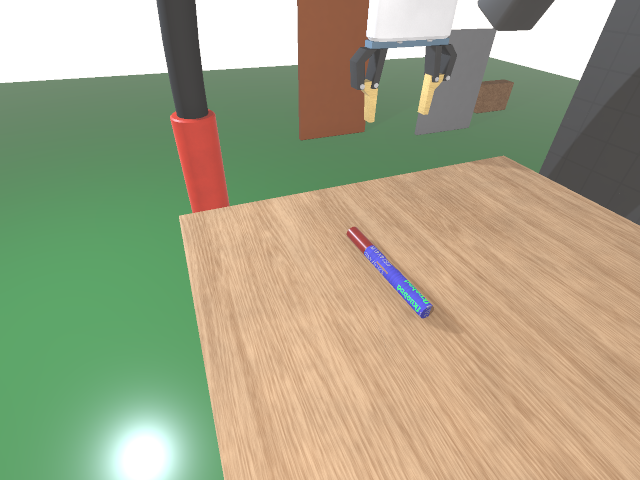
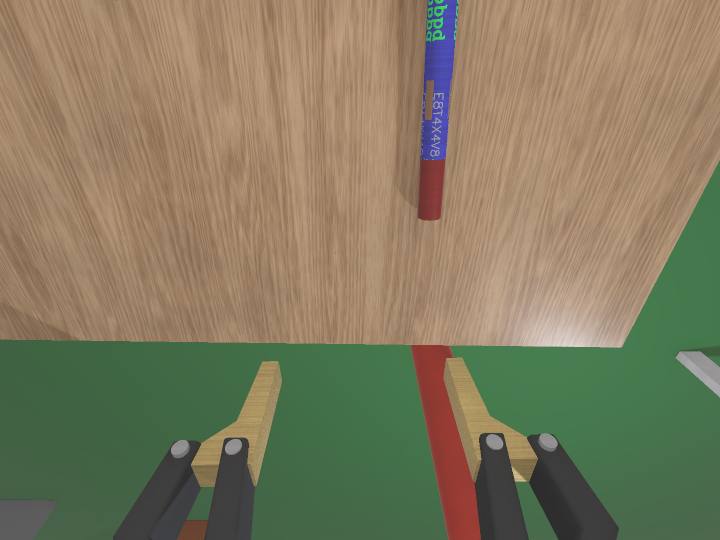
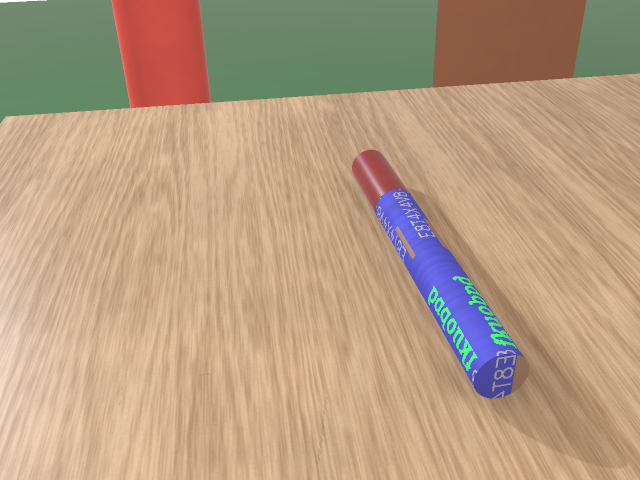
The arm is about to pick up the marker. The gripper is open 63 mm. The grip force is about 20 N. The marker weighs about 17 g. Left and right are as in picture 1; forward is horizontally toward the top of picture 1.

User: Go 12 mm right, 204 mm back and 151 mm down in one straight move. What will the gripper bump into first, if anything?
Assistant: The table
